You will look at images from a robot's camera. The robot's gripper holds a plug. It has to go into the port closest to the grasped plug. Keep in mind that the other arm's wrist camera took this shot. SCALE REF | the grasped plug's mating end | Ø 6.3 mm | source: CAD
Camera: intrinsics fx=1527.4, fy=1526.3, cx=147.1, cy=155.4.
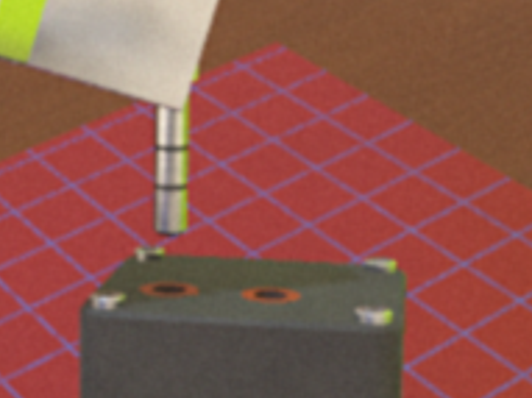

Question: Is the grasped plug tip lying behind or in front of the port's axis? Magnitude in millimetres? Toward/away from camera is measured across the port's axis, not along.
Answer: Hard to tell from this view: probably between 4.0 mm in front and 6.0 mm behind. I'd look again from closer, or from another side.
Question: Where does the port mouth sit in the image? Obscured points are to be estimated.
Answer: [169, 289]
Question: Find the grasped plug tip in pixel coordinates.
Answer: [169, 233]
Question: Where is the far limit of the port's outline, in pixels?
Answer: [169, 285]
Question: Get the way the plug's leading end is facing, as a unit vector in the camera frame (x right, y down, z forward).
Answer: [-0.01, 0.99, 0.14]
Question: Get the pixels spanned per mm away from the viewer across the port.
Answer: 1.2
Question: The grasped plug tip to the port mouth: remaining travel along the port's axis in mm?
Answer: 11.0 mm
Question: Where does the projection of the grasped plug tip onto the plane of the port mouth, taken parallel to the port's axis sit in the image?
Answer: [168, 289]
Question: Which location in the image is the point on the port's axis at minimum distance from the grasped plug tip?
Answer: [170, 233]
